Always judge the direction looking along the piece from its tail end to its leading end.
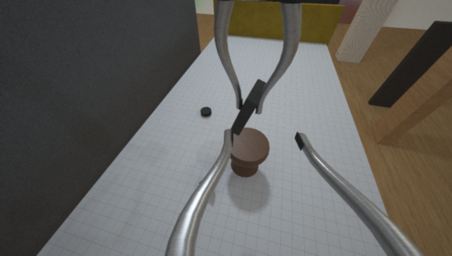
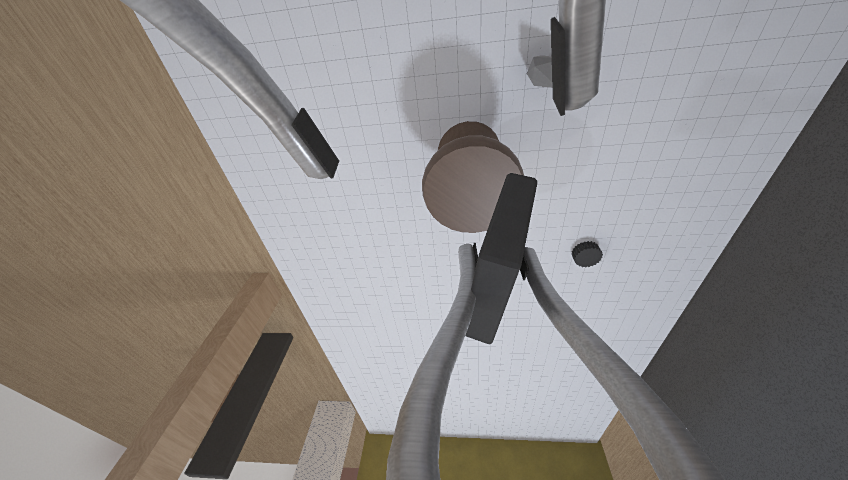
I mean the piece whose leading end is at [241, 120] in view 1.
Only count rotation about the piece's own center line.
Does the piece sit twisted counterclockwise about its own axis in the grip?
yes
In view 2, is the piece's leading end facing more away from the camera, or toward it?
toward
